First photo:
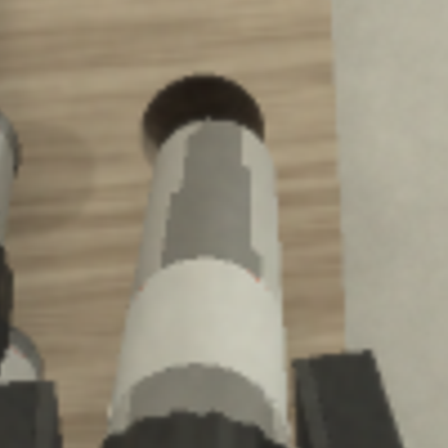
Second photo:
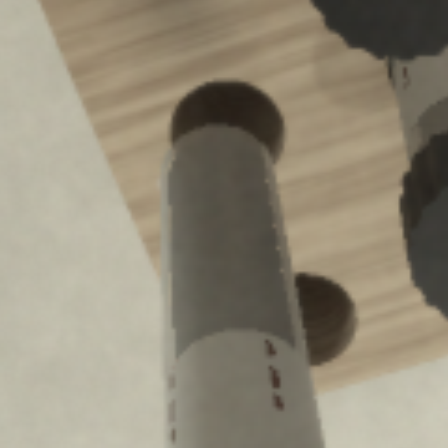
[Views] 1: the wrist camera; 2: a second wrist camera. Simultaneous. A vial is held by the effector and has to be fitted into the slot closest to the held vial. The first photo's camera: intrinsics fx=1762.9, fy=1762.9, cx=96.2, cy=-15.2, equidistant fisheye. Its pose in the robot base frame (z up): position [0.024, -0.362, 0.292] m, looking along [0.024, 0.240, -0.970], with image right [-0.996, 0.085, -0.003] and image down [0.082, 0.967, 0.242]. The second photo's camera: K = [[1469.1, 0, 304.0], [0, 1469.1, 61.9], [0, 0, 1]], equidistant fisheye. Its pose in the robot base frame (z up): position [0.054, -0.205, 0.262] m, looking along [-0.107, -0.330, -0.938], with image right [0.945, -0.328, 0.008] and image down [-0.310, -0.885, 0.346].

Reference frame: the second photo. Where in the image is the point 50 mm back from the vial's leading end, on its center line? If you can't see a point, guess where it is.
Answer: (236, 374)

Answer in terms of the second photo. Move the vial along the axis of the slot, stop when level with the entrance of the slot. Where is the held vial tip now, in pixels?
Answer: (222, 130)

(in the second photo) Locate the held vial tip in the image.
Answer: (217, 174)

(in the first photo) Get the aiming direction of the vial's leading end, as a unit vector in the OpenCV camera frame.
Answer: [0.08, -0.19, 0.98]

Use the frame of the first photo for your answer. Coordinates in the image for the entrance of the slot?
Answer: (202, 133)

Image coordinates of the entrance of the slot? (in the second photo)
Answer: (227, 133)

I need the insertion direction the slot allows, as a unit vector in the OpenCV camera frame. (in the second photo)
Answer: [-0.01, -0.35, 0.94]

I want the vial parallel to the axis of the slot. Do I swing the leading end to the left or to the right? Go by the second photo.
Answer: Right

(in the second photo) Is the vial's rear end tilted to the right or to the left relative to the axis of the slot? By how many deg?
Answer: Right, 5°

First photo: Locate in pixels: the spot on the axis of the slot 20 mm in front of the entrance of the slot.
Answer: (211, 183)

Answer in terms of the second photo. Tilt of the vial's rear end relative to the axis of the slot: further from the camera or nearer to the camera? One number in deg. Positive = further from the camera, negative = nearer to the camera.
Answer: 1

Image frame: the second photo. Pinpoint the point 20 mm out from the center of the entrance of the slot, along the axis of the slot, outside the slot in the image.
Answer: (221, 191)

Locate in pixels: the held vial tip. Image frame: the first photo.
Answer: (214, 176)

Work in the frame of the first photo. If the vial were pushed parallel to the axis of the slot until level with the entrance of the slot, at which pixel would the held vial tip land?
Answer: (207, 138)
